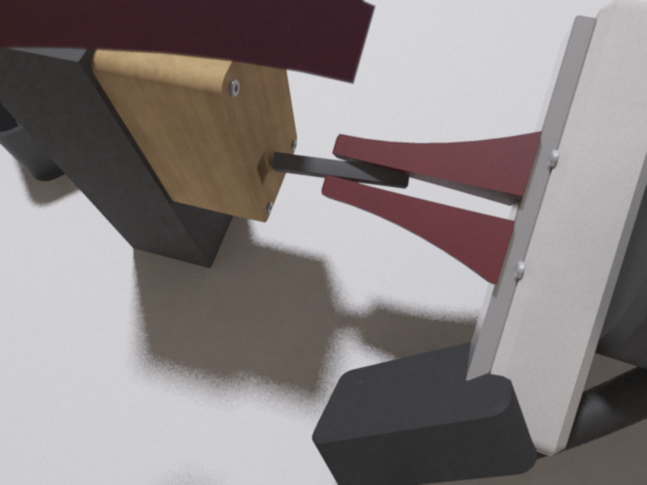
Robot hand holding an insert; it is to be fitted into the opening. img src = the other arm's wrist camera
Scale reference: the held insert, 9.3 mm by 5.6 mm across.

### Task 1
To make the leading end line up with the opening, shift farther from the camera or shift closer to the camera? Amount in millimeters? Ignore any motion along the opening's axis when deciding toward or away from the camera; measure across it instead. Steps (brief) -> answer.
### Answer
Leading end at (275, 161), opening at (263, 168)
Gap along the axis ≈ 1.0 mm
Pushed straight in, it lands at (272, 161)
Its miss has a component of 7.6 px farther from the camera
Scale that way ≈ 0.92 px/mm
Offset = 7.6 / 0.92 = 8.3 mm
Final answer: Closer, 8.3 mm
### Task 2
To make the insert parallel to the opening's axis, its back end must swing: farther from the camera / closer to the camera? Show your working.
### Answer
If it were straight, the insert would be seen about 73° from end-on
It's seen about 80° from end-on
Its back end leans 80 - 73 = 7° farther from the camera, so its leading end points closer to the camera
Final answer: Closer
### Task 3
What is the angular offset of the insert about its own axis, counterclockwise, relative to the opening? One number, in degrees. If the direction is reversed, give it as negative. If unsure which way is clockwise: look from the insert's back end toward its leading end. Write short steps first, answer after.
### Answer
Across its leading end, its midline runs from (274, 169) to (276, 153)
Matched to the opening, that would run from (273, 168) to (276, 155)
So it's rolled about 26° counterclockwise
Final answer: +26
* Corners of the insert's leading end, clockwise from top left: (274, 151), (278, 156), (276, 171), (272, 167)
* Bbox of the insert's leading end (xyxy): [272, 151, 278, 171]
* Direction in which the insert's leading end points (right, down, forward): [-0.99, -0.14, 0.05]
